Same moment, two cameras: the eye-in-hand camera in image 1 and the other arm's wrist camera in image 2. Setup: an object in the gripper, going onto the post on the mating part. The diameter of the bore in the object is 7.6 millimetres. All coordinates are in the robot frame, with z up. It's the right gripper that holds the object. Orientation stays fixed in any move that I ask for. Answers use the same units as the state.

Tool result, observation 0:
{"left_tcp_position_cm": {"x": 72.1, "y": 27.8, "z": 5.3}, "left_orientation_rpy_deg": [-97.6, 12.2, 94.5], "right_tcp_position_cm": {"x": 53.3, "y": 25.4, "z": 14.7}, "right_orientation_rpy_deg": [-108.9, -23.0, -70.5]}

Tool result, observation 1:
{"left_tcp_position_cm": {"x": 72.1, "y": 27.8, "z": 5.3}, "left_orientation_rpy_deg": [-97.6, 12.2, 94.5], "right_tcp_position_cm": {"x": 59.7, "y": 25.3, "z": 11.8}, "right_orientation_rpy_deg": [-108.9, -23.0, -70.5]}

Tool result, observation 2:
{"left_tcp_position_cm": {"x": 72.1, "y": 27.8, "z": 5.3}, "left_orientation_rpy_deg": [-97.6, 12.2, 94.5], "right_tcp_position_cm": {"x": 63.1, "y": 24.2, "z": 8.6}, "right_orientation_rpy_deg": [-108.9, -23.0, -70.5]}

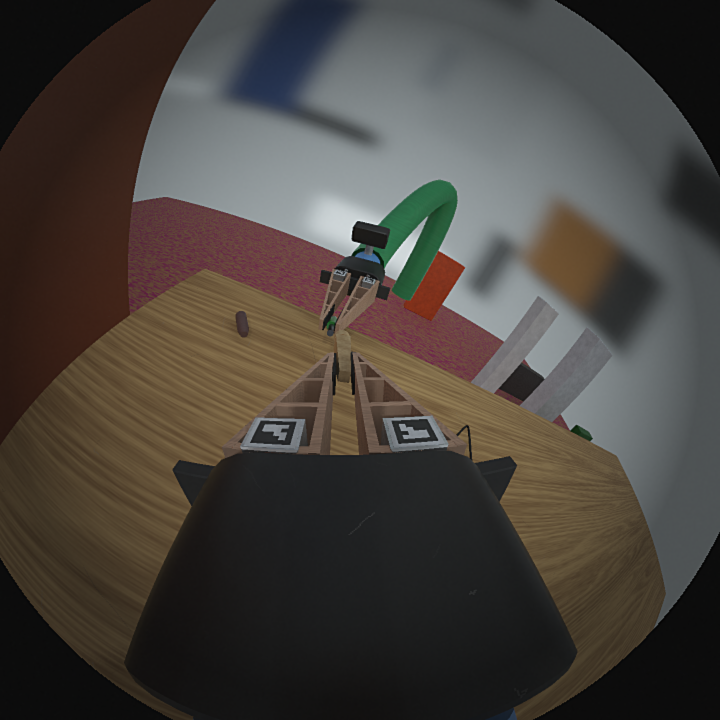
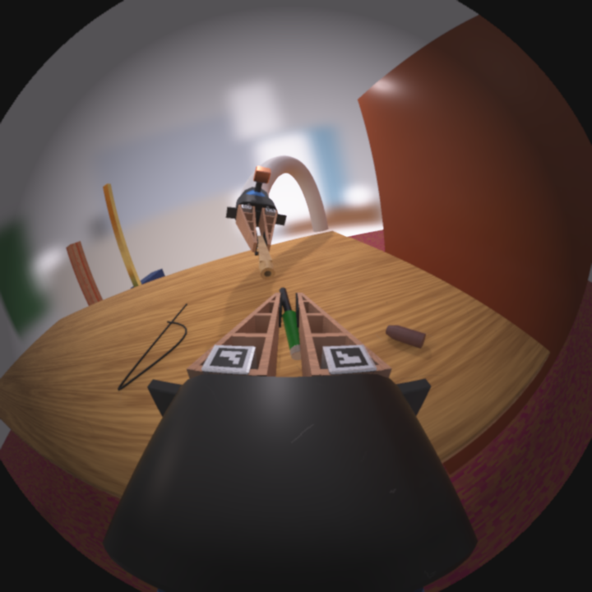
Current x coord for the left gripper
72.1

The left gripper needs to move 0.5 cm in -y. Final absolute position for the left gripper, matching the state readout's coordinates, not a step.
{"x": 72.1, "y": 27.3, "z": 5.3}

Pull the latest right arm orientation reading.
[-108.9, -23.0, -70.5]
